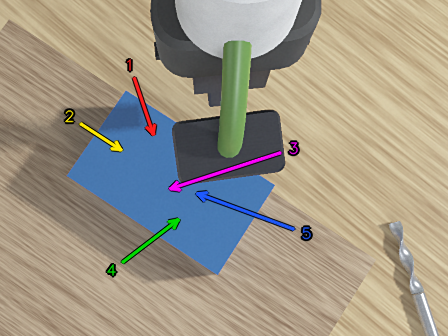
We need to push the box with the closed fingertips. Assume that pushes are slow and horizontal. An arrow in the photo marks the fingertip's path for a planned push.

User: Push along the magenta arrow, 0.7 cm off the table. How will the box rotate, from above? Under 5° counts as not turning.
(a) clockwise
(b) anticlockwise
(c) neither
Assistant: a
